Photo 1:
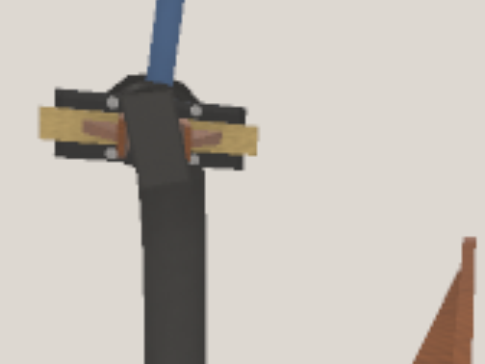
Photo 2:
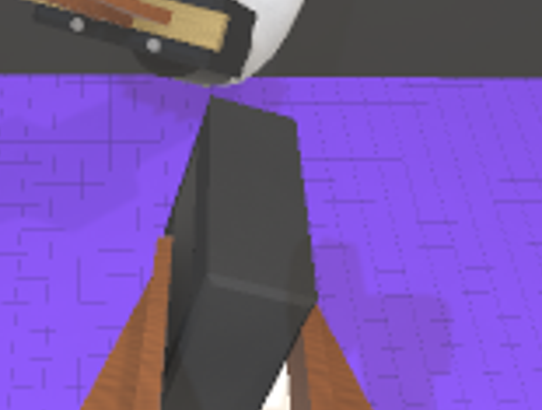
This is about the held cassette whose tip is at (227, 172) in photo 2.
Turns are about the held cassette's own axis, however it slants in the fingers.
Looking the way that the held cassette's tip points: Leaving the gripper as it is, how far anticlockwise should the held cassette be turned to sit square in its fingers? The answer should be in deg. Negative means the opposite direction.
+12.8
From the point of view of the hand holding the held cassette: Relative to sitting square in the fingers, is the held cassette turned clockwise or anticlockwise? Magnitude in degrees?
Clockwise, 12.8°
